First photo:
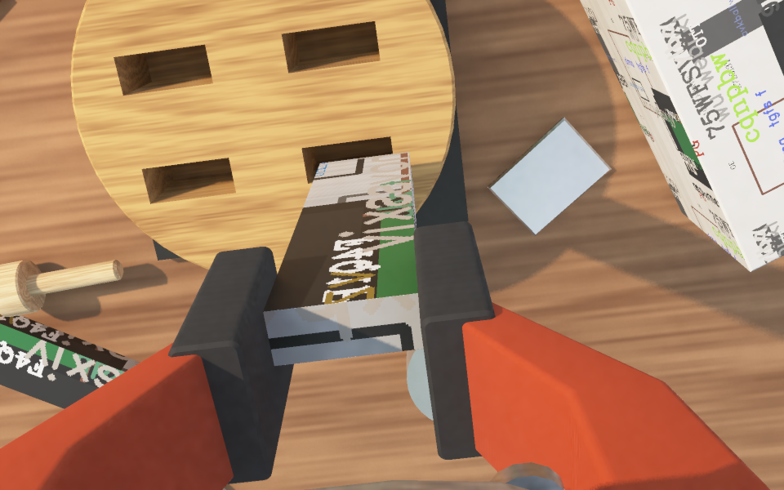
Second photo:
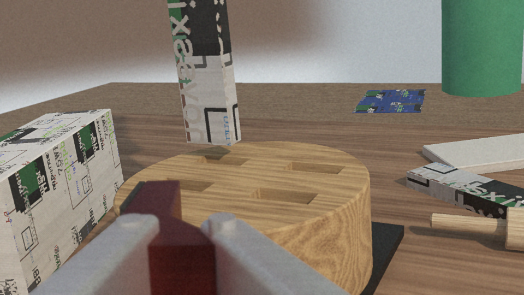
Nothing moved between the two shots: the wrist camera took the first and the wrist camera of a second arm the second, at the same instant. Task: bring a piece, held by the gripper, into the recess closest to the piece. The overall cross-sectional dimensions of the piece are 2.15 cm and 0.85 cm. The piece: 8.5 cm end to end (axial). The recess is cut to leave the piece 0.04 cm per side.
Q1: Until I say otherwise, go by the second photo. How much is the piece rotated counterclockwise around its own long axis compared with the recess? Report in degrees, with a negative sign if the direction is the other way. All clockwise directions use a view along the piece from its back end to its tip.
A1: 0.0
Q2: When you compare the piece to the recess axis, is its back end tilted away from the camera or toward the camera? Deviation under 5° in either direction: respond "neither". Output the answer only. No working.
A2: neither
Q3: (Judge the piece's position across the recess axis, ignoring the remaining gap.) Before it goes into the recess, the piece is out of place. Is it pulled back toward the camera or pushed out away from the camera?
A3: Pushed out
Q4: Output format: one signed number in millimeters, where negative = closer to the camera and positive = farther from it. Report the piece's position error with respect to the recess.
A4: 4.4
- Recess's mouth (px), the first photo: (348, 160)
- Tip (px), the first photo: (366, 174)
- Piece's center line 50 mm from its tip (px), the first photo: (357, 244)
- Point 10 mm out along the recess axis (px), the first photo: (346, 170)
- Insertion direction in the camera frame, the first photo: [0.00, -0.34, 0.94]
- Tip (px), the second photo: (214, 141)
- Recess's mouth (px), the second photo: (222, 160)
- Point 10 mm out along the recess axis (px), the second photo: (219, 137)
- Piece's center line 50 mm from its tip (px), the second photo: (198, 18)
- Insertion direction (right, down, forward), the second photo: [0.09, 0.95, 0.30]
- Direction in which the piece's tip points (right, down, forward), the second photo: [0.09, 0.95, 0.30]
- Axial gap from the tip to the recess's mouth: 7.3 mm
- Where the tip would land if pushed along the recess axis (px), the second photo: (216, 157)
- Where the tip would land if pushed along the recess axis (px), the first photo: (367, 167)
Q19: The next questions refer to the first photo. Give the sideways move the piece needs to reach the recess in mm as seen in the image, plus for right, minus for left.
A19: -4.7 mm
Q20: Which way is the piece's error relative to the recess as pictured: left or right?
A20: Right
